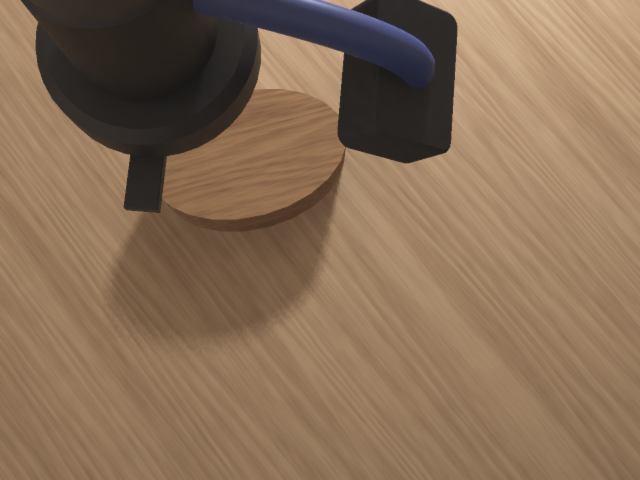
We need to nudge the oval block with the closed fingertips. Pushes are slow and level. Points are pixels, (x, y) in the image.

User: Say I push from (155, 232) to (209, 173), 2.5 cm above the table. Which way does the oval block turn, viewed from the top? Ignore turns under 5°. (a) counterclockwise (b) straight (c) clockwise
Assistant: c
